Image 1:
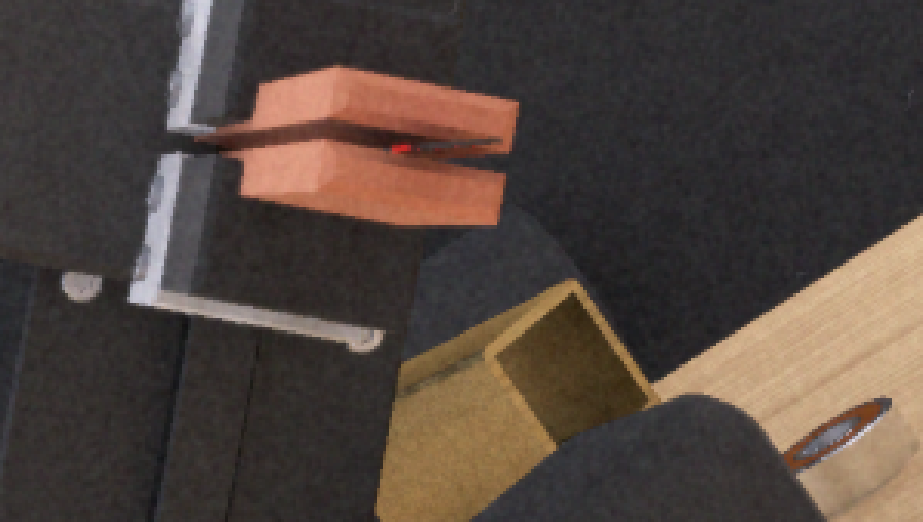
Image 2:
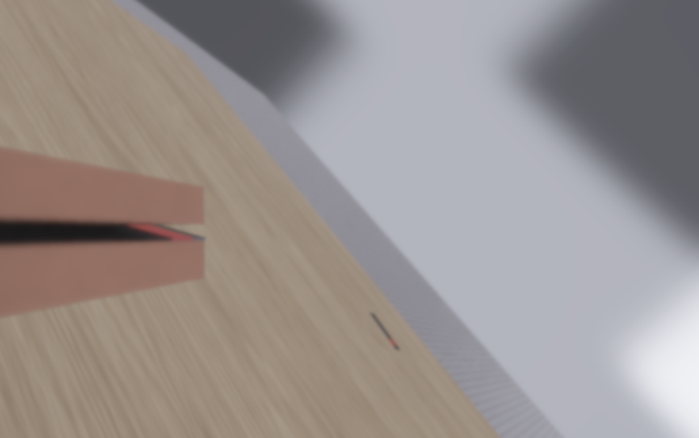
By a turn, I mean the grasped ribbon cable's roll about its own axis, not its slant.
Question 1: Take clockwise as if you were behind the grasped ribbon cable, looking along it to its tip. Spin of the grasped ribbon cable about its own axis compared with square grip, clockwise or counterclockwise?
clockwise
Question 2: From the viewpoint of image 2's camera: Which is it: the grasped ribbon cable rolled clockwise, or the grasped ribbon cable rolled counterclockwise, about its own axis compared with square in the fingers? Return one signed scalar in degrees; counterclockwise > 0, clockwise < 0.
-15
